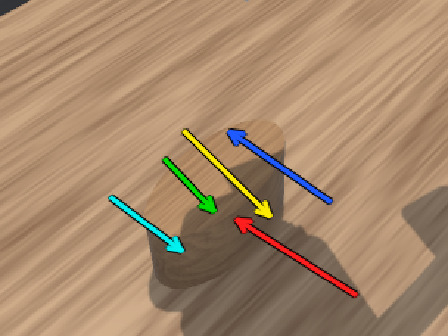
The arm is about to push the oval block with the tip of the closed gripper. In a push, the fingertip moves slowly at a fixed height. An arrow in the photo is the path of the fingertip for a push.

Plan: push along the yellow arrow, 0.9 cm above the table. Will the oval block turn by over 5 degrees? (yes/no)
yes
